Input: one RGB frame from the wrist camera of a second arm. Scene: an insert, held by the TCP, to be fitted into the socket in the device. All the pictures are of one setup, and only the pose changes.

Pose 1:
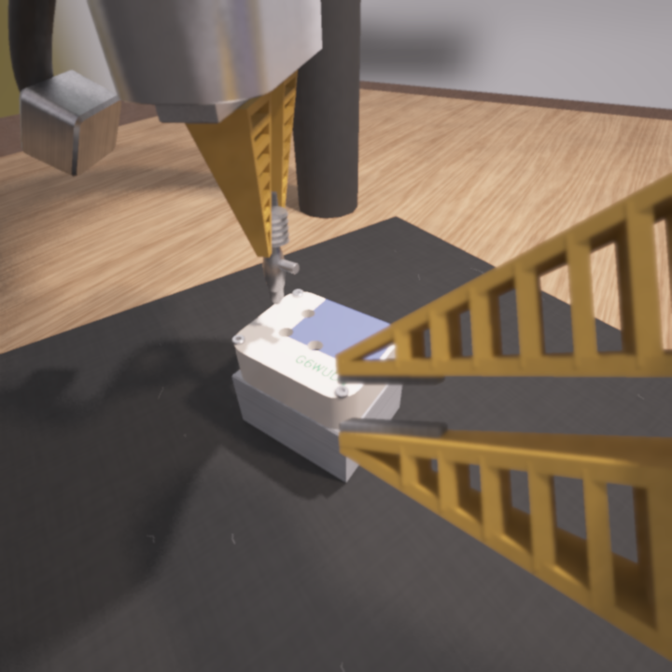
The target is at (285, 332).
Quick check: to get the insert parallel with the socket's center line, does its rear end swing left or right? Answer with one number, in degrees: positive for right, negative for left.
-3

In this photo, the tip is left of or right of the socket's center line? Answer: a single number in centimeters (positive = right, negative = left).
-0.24

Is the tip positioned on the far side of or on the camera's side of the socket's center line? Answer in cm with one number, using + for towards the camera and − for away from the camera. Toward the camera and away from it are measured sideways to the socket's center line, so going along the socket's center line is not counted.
-0.40

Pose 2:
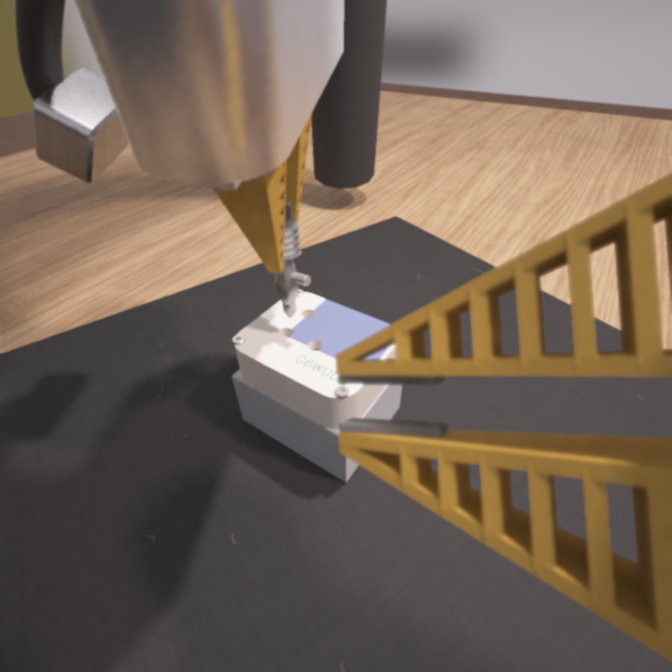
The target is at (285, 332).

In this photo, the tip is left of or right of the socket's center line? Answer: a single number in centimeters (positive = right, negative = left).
0.35

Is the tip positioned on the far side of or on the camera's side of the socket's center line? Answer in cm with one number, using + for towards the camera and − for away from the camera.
0.21

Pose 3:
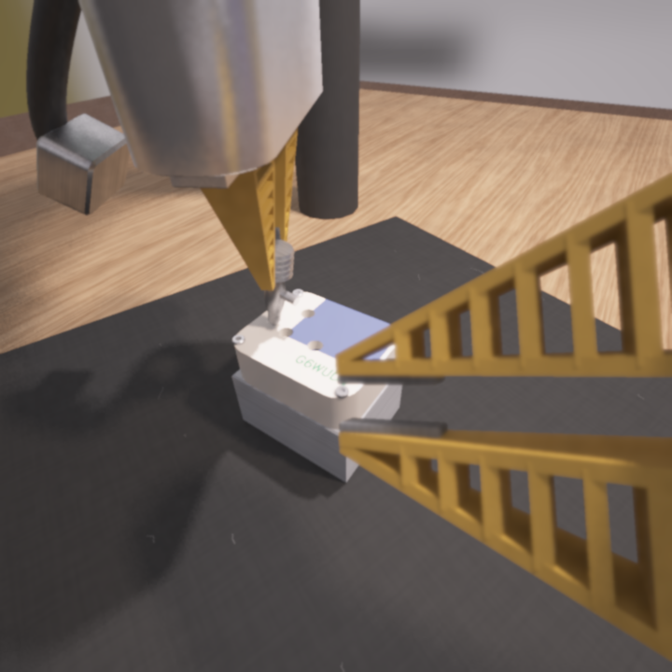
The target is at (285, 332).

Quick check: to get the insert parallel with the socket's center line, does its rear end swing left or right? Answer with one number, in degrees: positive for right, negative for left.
-8

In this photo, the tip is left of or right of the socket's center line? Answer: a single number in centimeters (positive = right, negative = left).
-0.57

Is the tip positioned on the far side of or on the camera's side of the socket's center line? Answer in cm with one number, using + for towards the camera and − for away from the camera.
-0.79

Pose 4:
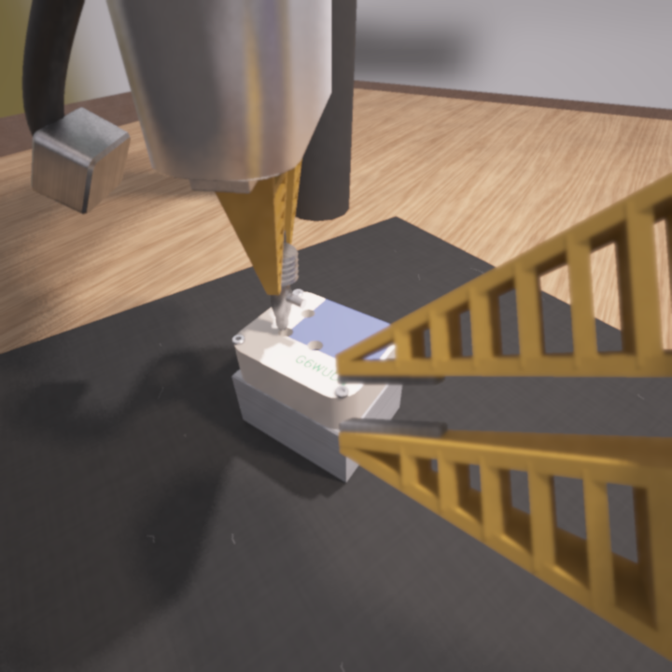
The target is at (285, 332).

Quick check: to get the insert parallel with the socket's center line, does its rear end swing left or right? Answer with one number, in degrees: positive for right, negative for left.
-4

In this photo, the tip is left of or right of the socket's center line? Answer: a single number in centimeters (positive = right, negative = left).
-0.15

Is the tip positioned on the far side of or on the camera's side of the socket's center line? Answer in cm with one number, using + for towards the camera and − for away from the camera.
-0.15

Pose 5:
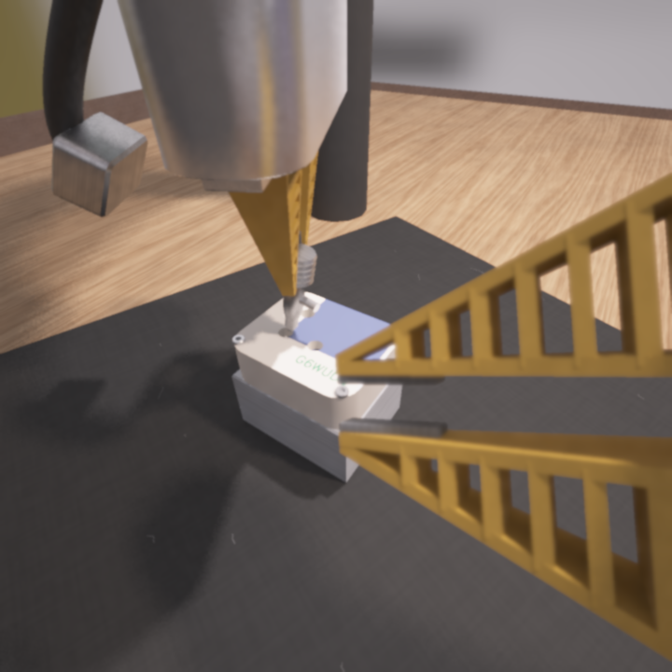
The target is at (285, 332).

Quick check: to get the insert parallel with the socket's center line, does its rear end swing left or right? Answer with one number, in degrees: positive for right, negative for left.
-9

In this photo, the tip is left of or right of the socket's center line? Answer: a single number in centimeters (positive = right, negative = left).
0.29

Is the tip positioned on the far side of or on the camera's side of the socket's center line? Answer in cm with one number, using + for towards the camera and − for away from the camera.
0.07

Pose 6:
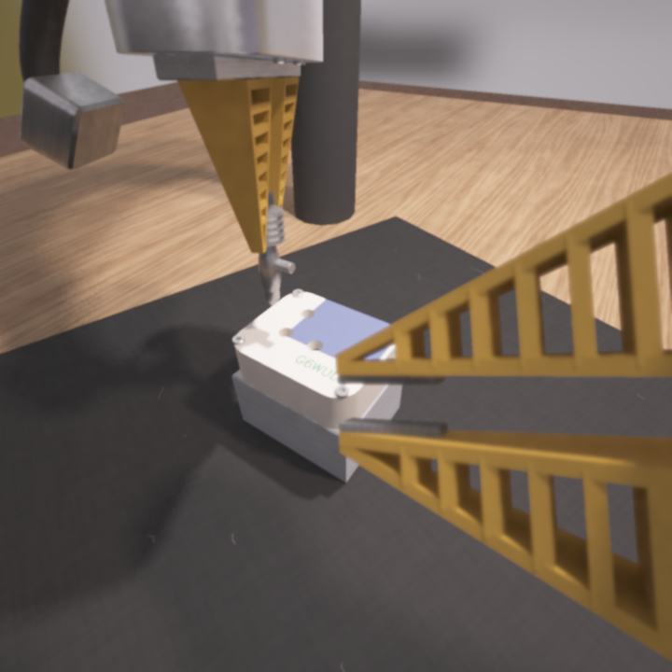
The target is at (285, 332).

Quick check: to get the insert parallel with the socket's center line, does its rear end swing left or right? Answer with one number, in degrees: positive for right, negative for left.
-3

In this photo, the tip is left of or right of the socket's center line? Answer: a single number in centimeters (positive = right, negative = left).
-0.45

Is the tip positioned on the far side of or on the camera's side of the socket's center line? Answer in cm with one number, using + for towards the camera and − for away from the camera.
-0.11

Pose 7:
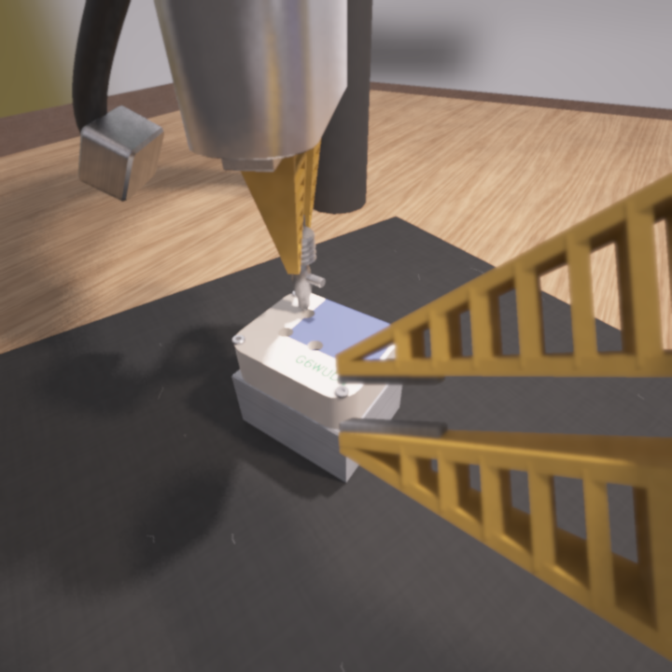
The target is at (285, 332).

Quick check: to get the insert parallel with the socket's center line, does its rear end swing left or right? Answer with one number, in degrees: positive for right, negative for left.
0

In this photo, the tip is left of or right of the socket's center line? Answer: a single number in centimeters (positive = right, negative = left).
1.19

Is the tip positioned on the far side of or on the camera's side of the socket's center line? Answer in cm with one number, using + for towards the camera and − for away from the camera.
-1.87

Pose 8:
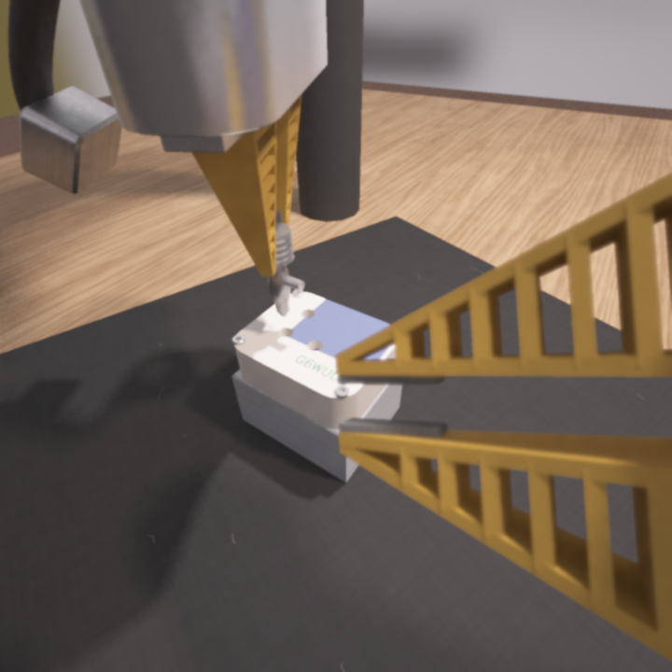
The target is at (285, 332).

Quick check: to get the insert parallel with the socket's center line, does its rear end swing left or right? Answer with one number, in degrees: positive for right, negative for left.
0

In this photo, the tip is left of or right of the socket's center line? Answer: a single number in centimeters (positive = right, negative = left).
0.00

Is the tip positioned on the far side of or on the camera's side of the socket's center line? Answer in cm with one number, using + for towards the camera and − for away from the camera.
0.00
